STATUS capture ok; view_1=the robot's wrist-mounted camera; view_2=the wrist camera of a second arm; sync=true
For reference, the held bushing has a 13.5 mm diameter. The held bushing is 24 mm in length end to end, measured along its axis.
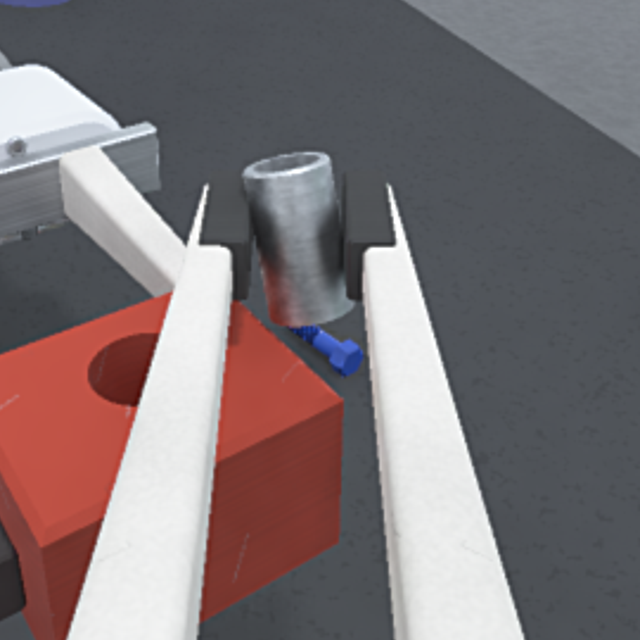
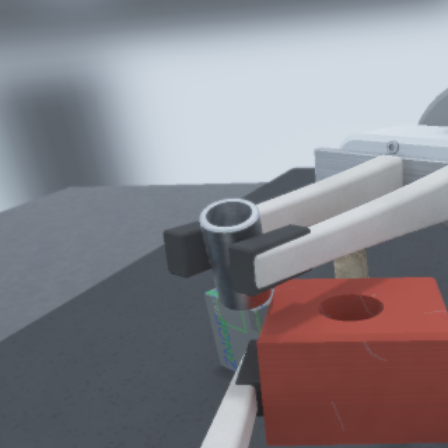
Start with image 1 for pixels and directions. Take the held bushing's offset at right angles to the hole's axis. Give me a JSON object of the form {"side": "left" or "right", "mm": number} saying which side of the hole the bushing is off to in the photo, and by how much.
{"side": "right", "mm": 25.6}
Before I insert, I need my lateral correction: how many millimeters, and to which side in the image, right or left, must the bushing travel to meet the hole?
25.6 mm, left
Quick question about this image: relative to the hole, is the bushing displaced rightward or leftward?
It's displaced rightward.
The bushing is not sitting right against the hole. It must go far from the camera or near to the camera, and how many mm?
Near to the camera, by 8.9 mm.
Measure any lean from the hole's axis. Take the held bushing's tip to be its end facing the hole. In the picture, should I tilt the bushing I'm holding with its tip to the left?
Yes
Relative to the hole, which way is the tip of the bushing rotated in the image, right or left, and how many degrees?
Right, 9 degrees
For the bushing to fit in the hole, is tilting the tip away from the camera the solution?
Yes
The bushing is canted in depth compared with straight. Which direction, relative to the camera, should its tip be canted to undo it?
Away from the camera
